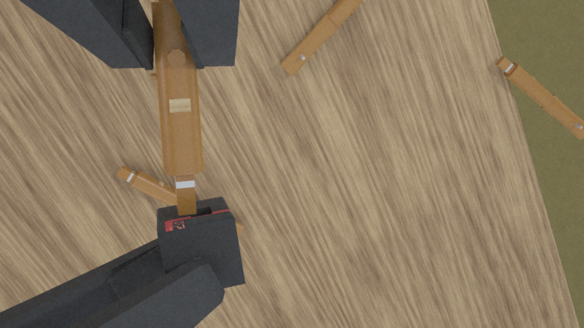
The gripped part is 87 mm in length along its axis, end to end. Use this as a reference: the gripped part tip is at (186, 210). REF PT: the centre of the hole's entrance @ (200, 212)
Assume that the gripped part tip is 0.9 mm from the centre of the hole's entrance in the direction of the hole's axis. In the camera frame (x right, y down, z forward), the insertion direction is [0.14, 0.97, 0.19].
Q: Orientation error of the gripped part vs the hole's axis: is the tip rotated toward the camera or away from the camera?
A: away
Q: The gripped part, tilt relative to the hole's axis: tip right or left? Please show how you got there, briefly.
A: Tip at (186, 210)
30 mm back along its center line: (177, 81)
If it were straight, that would be at (163, 81)
The difference has a component of 13.3 px right
At about 4.59 px/mm, that's 13.3 / 4.59 = 2.9 mm
Its back end leans asin(2.9 / 30) = 6° that way, so its tip points left
So: left
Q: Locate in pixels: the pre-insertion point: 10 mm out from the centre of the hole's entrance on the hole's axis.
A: (193, 170)
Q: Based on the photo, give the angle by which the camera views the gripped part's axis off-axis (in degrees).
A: 70°
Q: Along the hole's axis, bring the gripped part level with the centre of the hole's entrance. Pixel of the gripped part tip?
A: (187, 213)
